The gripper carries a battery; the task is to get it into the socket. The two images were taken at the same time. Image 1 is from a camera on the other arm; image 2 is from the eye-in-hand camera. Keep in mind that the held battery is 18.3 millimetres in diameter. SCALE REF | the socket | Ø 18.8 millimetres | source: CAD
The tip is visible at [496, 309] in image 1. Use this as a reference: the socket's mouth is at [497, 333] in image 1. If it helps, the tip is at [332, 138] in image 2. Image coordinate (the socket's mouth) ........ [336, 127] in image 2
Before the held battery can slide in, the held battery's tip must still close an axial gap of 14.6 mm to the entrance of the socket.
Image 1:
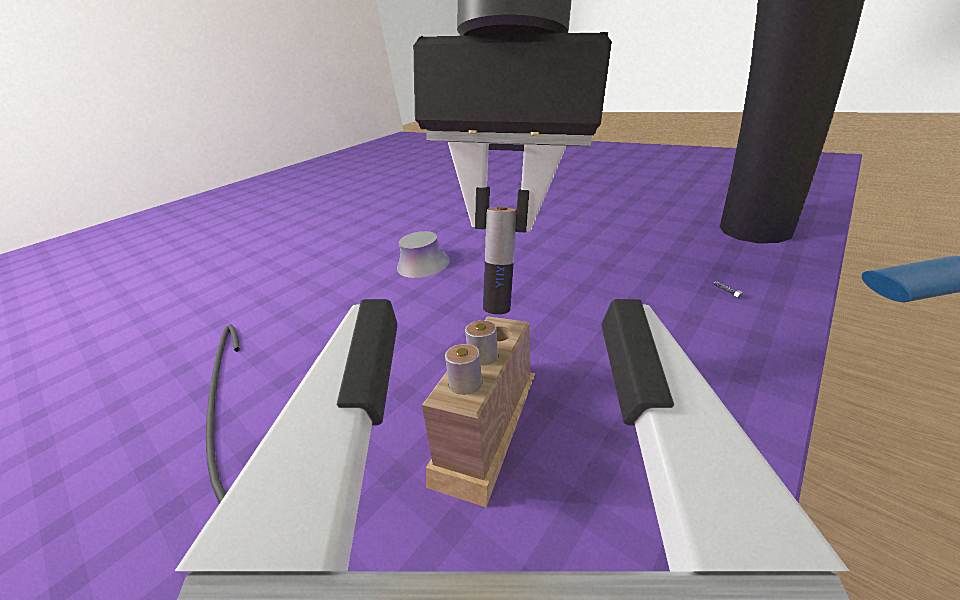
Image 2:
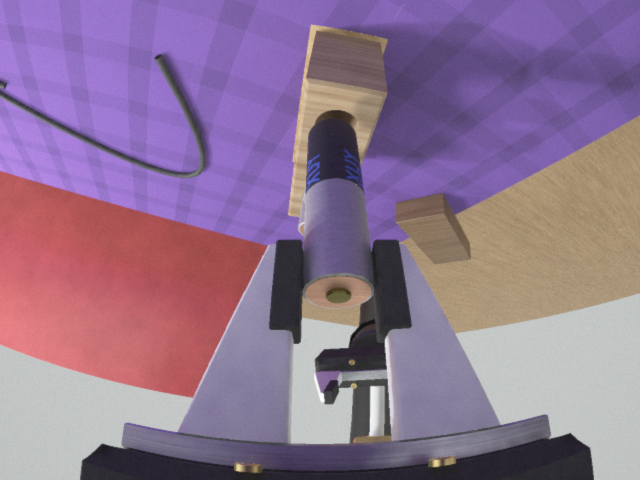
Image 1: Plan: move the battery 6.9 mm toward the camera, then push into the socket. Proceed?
No. Swing the battery's tail end 6.0 degrees left and 6.4 degrees toward the camera, pivoting on its tip. Then make that move, and guide it straight in.
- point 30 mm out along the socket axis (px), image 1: [495, 293]
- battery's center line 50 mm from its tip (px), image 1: [500, 234]
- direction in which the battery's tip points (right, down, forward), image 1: [-0.04, 0.93, 0.36]
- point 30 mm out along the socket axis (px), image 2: [333, 180]
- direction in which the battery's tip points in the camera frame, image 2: [0.00, -0.79, 0.61]
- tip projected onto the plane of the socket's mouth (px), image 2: [334, 114]
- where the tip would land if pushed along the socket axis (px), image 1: [497, 328]
